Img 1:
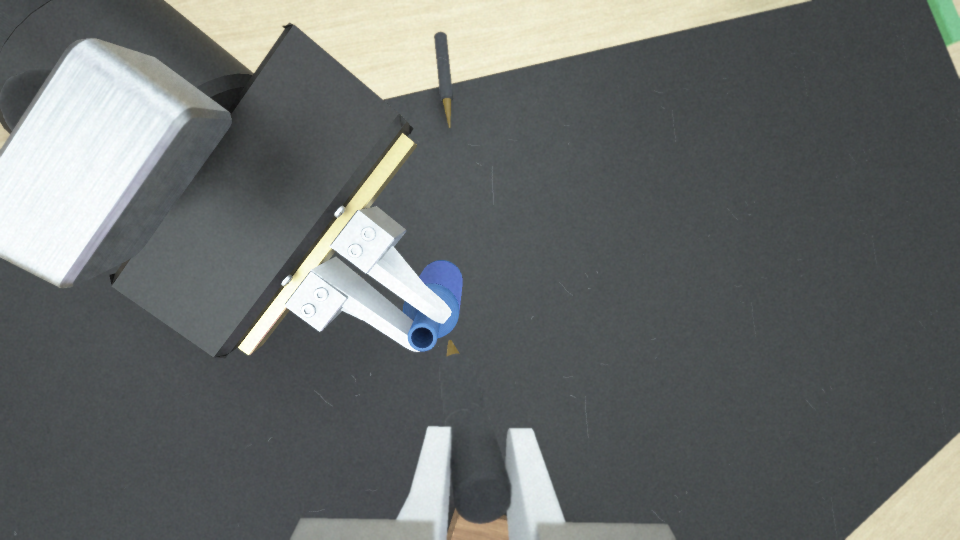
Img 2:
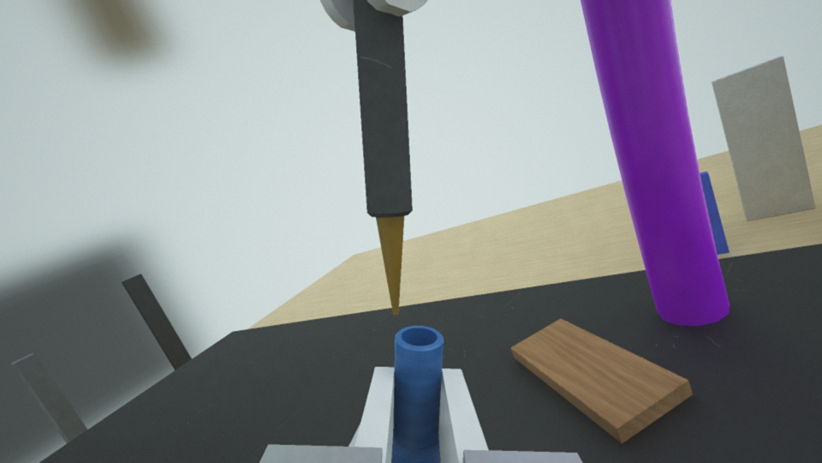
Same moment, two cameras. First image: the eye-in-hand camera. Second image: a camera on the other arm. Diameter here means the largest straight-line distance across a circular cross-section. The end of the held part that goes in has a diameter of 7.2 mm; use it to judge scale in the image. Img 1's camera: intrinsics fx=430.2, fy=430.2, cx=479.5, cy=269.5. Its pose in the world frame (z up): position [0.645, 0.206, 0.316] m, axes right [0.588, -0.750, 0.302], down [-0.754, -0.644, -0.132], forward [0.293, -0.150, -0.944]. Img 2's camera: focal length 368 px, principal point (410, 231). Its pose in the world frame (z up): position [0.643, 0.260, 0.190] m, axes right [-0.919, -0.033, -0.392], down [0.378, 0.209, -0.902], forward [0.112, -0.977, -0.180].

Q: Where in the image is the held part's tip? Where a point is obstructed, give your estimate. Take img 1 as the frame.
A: (450, 341)
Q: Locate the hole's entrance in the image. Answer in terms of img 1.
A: (422, 337)
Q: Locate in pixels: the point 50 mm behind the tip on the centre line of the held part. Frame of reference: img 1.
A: (464, 407)
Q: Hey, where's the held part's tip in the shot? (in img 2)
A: (395, 314)
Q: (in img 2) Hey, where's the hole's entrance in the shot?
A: (419, 336)
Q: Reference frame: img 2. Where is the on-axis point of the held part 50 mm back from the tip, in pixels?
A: (384, 111)
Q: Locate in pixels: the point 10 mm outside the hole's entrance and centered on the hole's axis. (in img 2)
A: (420, 296)
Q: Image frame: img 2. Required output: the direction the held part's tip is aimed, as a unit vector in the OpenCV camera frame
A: [0.05, 0.99, 0.13]
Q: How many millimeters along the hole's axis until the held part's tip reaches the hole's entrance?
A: 1.1 mm
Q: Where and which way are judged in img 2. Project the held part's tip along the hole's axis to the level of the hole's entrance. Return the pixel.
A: (395, 318)
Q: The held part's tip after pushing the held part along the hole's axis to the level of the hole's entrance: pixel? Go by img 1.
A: (450, 340)
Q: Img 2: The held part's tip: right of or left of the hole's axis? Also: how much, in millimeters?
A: left, 5.9 mm
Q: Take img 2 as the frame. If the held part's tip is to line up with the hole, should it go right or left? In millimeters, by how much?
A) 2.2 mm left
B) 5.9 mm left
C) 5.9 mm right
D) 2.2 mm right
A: C
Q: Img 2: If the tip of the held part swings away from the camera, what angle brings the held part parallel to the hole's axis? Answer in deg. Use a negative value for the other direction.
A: 6
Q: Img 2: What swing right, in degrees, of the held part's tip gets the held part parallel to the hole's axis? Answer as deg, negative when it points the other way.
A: -5
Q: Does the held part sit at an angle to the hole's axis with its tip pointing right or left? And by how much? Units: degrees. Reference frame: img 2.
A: right, 5 deg
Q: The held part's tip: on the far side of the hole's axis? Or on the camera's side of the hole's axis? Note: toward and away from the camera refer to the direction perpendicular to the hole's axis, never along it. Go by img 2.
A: far side
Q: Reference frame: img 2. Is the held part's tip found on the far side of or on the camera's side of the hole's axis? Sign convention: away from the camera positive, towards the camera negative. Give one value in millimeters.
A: 8.9
